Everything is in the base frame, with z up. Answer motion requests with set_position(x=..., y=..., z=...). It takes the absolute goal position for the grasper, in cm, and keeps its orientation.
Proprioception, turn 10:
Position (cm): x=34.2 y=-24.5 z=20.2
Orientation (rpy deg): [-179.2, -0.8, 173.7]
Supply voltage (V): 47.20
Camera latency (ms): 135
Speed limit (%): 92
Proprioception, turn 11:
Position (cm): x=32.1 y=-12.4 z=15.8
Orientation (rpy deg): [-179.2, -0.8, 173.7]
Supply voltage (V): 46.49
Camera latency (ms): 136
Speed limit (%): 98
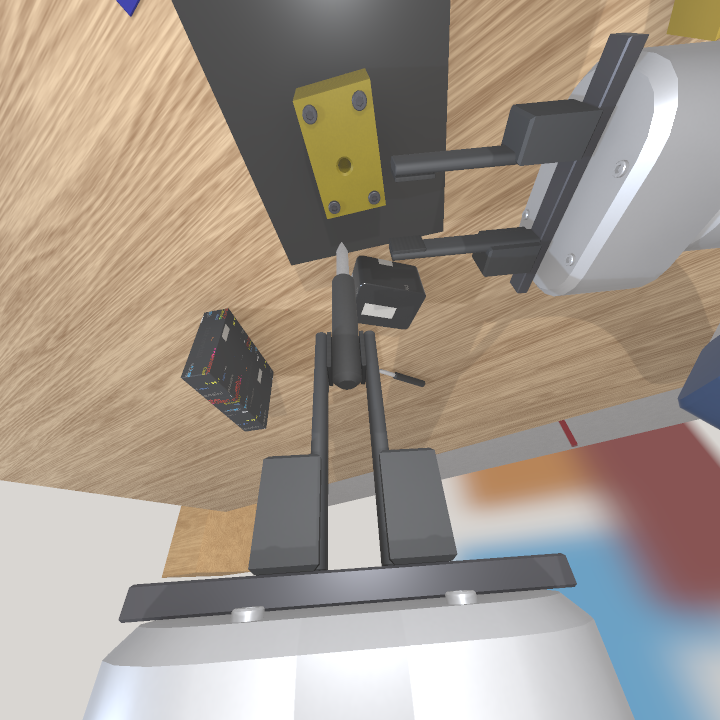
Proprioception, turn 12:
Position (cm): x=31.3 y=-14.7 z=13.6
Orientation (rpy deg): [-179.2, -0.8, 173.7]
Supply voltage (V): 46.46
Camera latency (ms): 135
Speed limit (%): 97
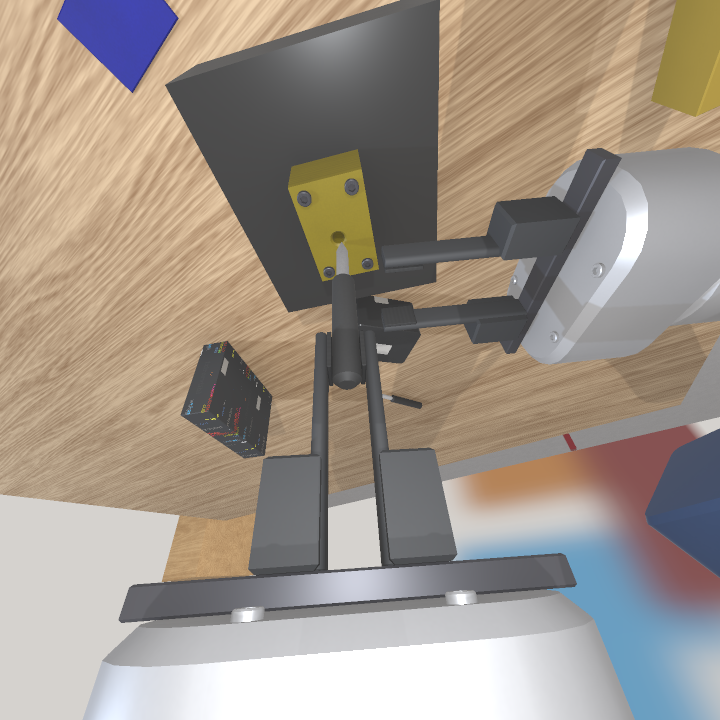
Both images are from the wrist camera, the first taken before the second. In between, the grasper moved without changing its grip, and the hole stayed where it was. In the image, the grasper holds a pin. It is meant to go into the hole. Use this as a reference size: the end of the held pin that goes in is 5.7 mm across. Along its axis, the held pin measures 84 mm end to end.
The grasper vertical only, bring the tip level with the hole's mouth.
set_position(x=31.3, y=-14.7, z=13.6)

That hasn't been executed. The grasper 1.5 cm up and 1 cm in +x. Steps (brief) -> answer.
Now at x=31.3 y=-14.7 z=13.6
Move by x=1.0 y=0.0 z=1.5
x: 31.3 + 1.0 = 32.3
y: -14.7 + 0.0 = -14.7
z: 13.6 + 1.5 = 15.1
So: set_position(x=32.3, y=-14.7, z=15.1)
